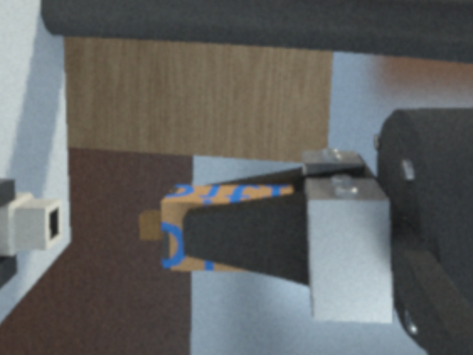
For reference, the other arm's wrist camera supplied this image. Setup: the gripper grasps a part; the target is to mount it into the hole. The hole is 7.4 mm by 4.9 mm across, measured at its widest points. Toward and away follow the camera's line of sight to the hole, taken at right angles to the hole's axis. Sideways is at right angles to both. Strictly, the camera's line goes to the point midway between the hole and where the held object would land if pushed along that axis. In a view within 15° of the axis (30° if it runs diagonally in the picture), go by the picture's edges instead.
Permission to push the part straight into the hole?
Yes. It's lined up and straight, so guide it straight in.
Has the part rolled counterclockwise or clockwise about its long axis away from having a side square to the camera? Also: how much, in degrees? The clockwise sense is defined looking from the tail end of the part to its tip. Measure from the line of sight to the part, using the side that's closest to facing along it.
Unclear from this view: probably between 4° clockwise and 28° counterclockwise. A closer look or another angle would help.
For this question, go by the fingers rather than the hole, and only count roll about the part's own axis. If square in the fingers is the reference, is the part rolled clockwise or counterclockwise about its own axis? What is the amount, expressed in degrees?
Can't tell exactly from this view: probably between 8° clockwise and 24° counterclockwise. A closer look or another angle would help.
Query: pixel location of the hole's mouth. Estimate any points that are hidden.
(54, 223)
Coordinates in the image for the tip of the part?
(141, 224)
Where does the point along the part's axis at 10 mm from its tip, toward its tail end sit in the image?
(176, 225)
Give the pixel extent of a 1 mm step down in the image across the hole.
3.8
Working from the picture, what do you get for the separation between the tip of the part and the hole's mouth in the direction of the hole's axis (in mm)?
25.5
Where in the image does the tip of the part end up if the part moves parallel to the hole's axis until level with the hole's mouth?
(54, 223)
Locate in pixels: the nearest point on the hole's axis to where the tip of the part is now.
(141, 224)
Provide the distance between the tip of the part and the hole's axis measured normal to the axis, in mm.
0.0
